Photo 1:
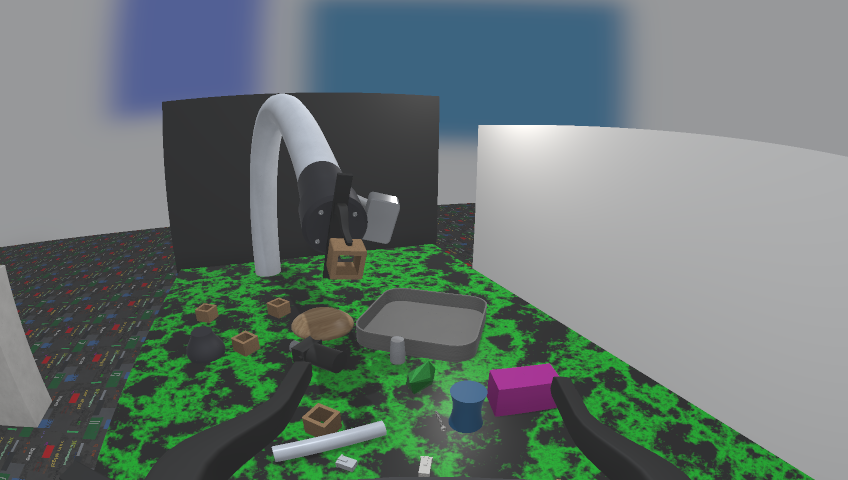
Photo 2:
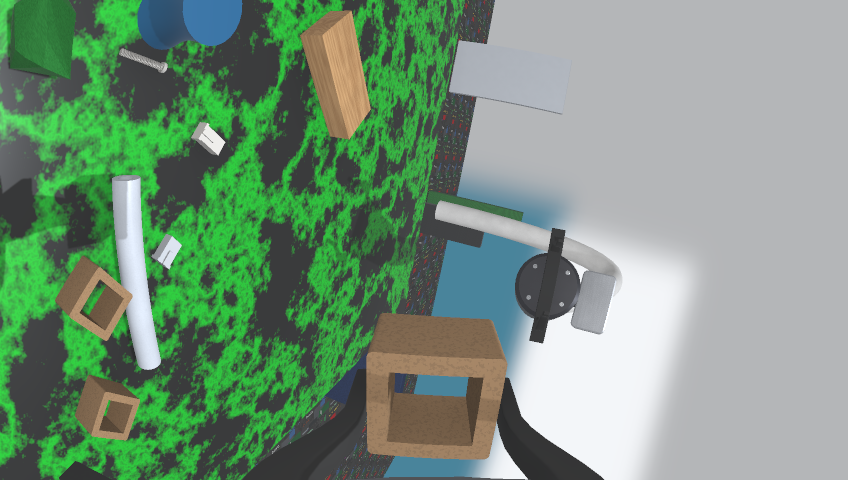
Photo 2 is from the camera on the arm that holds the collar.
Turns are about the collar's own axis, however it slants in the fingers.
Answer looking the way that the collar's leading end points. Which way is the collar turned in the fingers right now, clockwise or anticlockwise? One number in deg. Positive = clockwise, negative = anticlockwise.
0
